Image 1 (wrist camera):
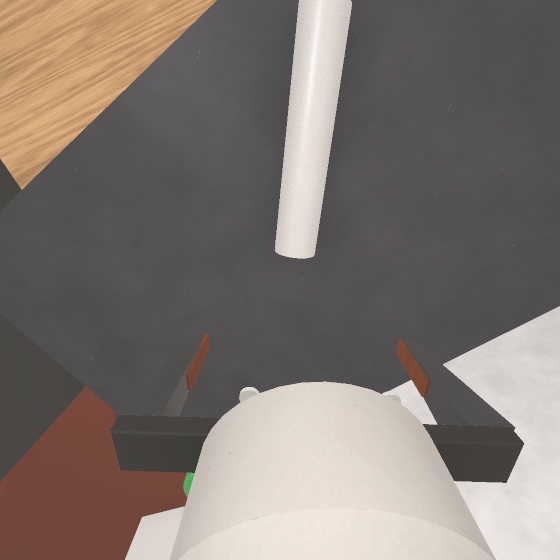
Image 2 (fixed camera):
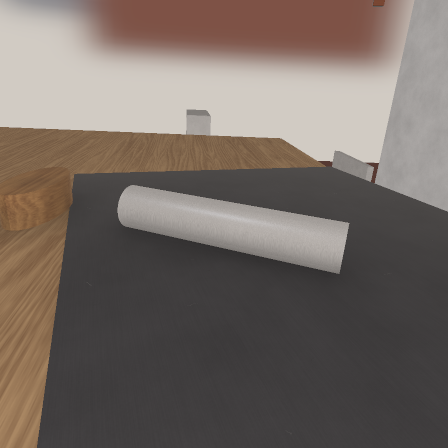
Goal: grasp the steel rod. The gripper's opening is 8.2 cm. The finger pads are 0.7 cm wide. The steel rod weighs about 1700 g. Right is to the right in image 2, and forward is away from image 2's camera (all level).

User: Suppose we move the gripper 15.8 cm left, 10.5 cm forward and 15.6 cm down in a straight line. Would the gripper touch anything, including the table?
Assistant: Yes
